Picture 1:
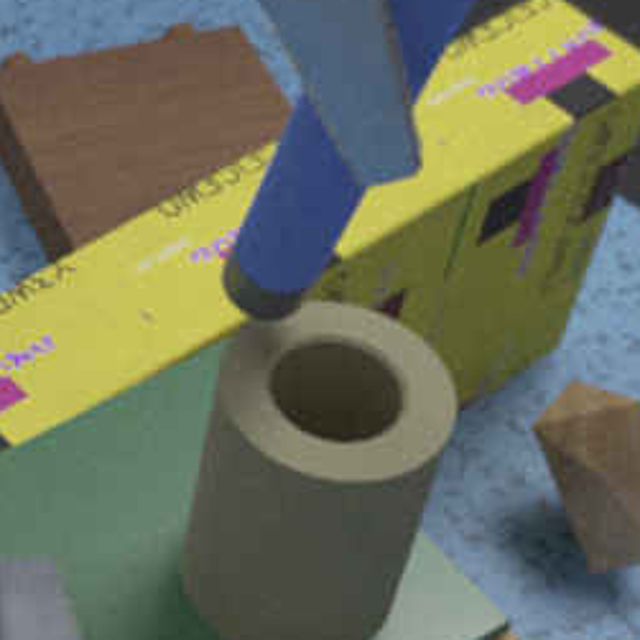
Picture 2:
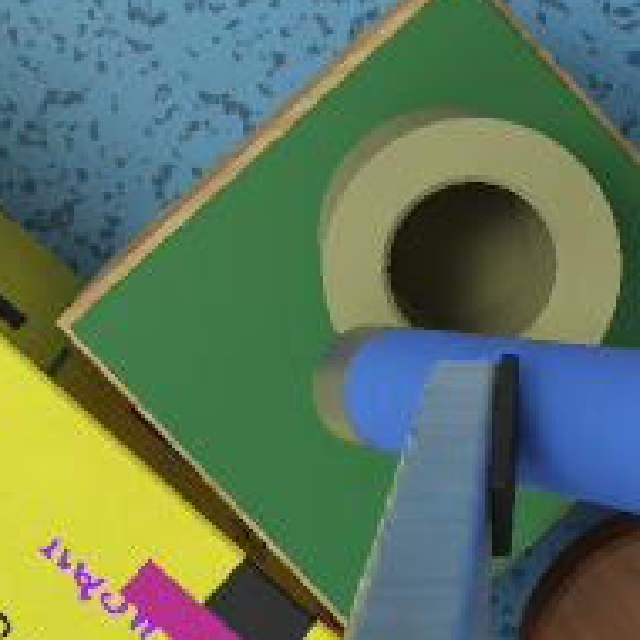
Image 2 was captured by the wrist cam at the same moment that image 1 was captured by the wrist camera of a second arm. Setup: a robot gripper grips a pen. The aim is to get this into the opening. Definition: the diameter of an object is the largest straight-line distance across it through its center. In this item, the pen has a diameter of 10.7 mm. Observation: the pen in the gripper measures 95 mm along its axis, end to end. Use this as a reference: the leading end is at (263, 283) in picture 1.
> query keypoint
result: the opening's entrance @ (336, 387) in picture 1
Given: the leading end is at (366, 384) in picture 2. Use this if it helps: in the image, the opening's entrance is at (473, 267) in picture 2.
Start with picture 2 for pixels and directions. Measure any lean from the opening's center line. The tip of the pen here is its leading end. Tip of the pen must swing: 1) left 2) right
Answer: 2
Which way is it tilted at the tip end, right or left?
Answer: left
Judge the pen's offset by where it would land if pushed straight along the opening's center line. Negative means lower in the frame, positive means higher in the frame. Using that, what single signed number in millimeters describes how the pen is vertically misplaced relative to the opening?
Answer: -10 mm
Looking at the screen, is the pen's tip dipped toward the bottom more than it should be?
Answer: Yes
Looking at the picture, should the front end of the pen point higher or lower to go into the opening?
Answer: higher
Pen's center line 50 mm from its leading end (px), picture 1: (369, 74)
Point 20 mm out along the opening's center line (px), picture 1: (367, 271)
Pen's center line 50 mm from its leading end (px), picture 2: (615, 426)
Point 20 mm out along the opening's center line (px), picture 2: (493, 291)
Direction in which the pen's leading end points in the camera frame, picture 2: [-0.45, 0.08, 0.89]
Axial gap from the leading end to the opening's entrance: 5 mm
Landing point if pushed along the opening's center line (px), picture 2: (364, 374)
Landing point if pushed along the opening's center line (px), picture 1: (257, 314)
